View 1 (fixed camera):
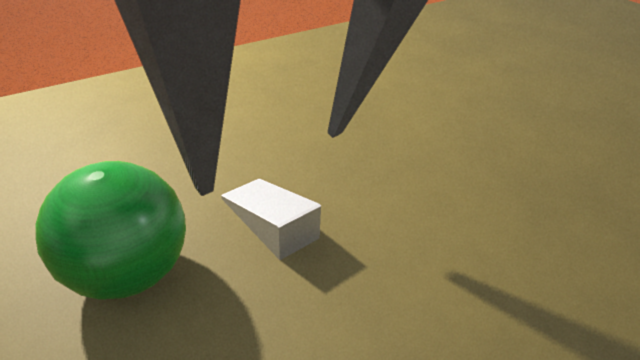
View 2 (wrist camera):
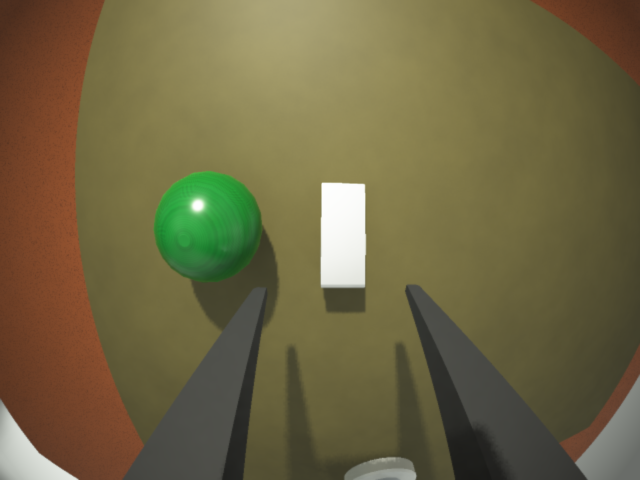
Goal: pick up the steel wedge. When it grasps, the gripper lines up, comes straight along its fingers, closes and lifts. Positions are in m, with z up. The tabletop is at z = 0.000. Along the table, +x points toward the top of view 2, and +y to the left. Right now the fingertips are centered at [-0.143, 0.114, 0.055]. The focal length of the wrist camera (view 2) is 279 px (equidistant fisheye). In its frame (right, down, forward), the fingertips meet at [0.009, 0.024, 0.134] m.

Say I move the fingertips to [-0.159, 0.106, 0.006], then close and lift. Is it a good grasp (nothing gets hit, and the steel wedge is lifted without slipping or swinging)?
No.
